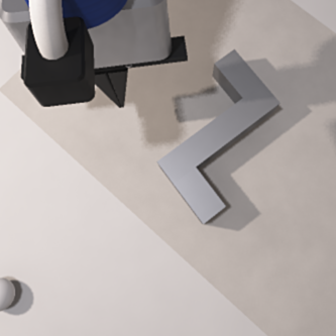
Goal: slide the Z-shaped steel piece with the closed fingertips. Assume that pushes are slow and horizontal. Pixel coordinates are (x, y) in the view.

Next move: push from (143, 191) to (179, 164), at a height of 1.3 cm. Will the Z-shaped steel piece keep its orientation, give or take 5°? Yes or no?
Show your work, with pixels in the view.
In the view, it goes mostly right.
The center of mass is at (218, 135).
The push's line passes through the center of mass.
Pushing right, through the center of mass, slides it with almost no turn.
Answer: Yes
